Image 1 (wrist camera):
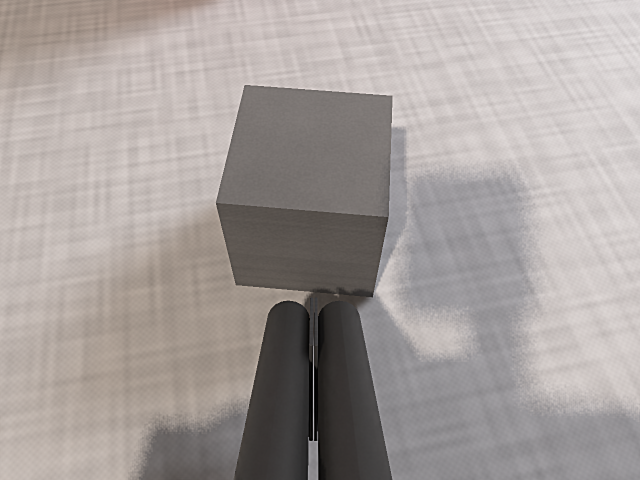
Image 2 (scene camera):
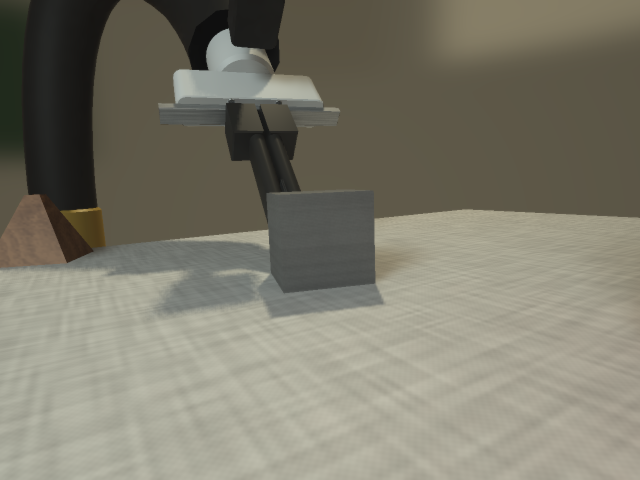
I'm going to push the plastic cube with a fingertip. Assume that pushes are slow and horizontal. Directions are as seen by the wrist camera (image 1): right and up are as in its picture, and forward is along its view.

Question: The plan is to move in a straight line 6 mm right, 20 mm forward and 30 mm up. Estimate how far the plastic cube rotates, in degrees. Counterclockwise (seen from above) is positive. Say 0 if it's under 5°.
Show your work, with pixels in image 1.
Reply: The push goes from (313, 338) to (334, 215).
In image 1, it goes mostly up.
The center of mass is at (310, 194). Projected to the push's height, it's at (310, 188).
The push's line passes right of the center of mass.
Pushing up, right of the center of mass, turns it counterclockwise.
Answer: 18

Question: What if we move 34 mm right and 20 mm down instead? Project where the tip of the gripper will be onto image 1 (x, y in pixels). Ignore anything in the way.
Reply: (456, 421)

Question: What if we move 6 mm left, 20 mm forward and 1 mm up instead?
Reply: (292, 322)

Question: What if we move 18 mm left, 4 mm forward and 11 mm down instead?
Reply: (240, 382)

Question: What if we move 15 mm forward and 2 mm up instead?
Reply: (314, 319)
